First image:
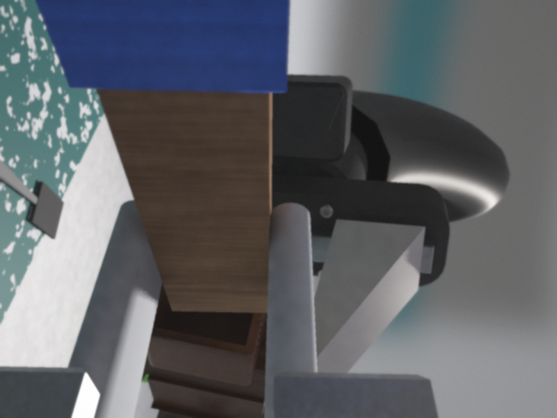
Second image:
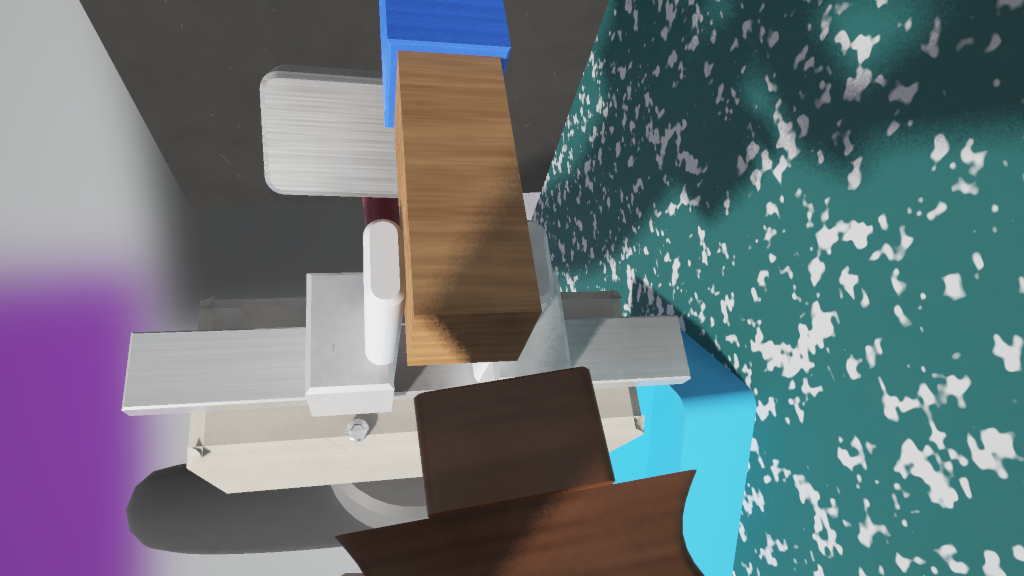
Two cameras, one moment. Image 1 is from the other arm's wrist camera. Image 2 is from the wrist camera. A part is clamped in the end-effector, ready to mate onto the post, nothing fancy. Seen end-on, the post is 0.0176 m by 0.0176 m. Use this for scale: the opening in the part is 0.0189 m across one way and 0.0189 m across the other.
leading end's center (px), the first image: (211, 295)
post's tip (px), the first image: (224, 270)
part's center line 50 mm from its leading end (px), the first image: (215, 389)
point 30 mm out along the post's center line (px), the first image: (233, 335)
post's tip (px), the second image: (470, 340)
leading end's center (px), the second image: (500, 401)
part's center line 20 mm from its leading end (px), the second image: (526, 550)
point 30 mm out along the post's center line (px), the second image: (493, 558)
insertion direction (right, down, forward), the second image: [-0.13, -0.88, 0.46]
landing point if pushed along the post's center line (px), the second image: (493, 340)
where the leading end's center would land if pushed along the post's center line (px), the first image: (206, 271)

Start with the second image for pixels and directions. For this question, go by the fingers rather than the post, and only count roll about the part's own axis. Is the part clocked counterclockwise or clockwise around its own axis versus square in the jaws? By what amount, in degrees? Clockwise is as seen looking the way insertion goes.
clockwise, 2°

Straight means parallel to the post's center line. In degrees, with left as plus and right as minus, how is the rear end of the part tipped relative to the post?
-3°

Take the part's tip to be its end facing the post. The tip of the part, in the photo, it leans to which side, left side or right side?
left

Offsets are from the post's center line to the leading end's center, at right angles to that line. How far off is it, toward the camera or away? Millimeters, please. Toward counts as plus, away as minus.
-1.0 mm

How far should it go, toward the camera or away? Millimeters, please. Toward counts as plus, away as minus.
+1.0 mm

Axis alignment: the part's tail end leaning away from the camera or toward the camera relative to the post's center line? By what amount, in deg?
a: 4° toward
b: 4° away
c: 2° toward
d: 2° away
b

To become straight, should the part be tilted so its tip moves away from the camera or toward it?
It should be tilted so its tip moves away from the camera.

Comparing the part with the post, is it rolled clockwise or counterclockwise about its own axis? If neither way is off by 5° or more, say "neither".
counterclockwise

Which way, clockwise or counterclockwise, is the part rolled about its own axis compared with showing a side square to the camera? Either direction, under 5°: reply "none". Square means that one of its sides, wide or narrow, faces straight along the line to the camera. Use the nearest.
none

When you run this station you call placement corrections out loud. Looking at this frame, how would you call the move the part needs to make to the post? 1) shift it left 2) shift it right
1

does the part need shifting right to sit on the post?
no

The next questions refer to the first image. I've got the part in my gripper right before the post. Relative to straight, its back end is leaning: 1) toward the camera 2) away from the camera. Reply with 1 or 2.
1

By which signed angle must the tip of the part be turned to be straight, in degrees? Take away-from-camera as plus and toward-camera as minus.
-3°
